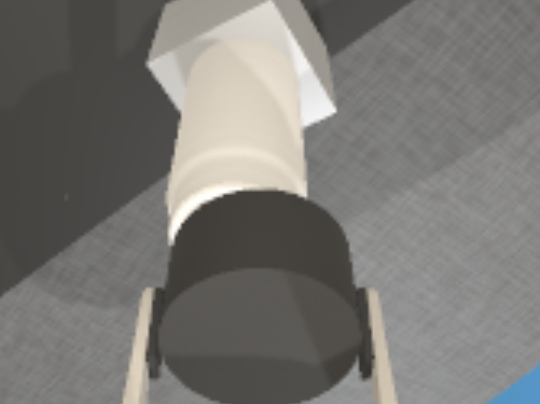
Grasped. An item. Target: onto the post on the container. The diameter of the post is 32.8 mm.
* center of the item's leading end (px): (260, 261)
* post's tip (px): (235, 239)
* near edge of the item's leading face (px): (263, 187)
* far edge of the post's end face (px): (234, 286)
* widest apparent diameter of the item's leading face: 179 px
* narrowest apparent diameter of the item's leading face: 137 px
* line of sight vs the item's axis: 40 deg
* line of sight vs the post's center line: 40 deg
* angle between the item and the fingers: 6 deg
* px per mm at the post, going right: 4.1
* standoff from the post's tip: 2.7 cm
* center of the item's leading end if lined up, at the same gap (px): (231, 319)
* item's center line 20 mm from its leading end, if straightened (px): (259, 334)
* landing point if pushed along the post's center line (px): (261, 183)
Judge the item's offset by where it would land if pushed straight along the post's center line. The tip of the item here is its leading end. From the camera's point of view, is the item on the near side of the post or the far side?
The near side.
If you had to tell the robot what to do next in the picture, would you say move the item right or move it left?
I'd say move it left.
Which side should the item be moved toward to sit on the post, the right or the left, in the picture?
left
